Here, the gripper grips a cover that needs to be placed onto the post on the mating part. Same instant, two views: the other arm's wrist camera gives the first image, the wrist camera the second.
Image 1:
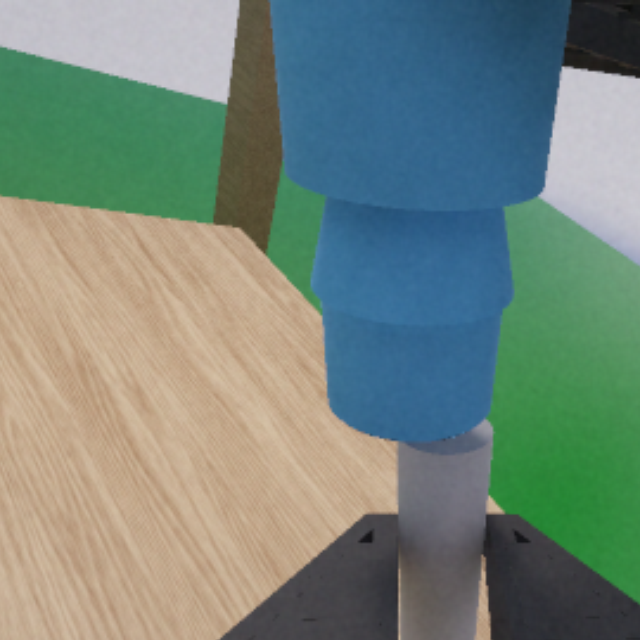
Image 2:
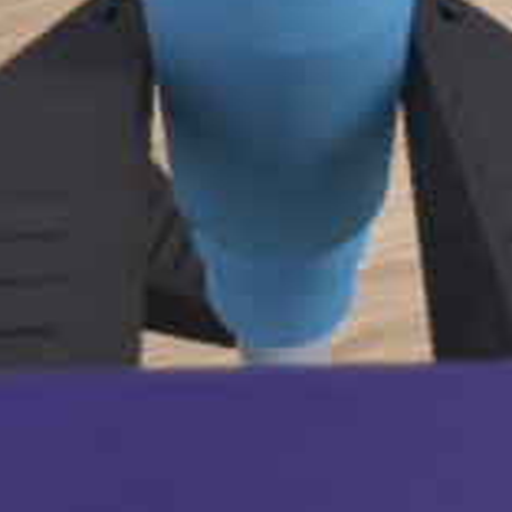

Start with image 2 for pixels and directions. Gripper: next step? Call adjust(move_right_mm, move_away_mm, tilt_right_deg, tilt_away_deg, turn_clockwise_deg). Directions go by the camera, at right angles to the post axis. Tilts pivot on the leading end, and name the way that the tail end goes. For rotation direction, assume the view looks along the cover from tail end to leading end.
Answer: adjust(0.8, -4.6, 3, 1, 0)
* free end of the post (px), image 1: x=445, y=429
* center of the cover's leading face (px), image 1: x=410, y=399
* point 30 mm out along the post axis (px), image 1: x=455, y=140
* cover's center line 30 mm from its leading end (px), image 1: x=419, y=77
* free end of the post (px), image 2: x=283, y=334
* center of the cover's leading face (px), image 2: x=281, y=280
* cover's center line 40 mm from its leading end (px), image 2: x=278, y=53
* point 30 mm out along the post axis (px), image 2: x=296, y=186
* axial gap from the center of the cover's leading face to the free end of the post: 4.9 mm
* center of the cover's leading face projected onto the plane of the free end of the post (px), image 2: x=279, y=301
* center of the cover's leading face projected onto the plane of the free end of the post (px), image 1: x=410, y=437
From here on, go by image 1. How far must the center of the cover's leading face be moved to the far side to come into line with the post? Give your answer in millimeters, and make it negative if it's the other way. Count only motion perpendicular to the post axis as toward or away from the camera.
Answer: 2.2
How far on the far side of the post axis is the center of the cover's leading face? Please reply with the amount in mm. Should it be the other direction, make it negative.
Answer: -2.2
